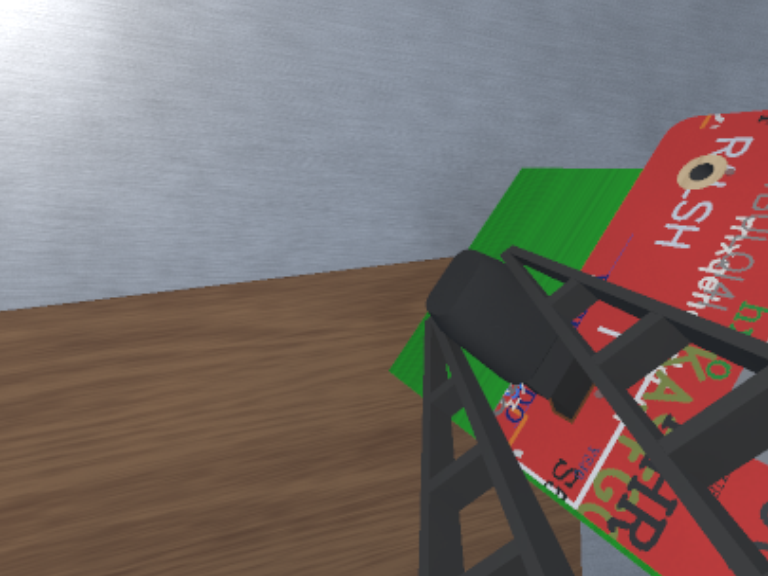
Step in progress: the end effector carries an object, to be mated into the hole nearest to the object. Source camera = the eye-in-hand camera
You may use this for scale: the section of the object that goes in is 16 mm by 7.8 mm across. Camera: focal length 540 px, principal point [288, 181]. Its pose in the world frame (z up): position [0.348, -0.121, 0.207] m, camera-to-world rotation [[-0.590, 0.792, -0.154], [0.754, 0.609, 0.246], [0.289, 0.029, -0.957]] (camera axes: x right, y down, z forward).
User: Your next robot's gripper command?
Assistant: It's lined up and straight, so push it straight in.
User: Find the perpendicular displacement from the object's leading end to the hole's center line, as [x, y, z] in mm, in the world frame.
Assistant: [0.0, 0.0, -0.1]
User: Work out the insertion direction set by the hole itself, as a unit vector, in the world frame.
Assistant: [0.00, 1.00, 0.00]
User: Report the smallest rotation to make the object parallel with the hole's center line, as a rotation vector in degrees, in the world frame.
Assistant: [0, 0, 0]
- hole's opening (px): [575, 382]
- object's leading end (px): [554, 364]
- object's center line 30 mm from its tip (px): [468, 293]
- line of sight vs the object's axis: 45°
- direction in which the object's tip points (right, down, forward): [0.76, 0.61, 0.24]
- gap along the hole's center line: 8.1 mm
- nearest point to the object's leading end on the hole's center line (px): [554, 364]
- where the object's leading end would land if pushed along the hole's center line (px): [575, 382]
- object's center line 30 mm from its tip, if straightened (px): [468, 293]
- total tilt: 0°
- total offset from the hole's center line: 0.1 mm
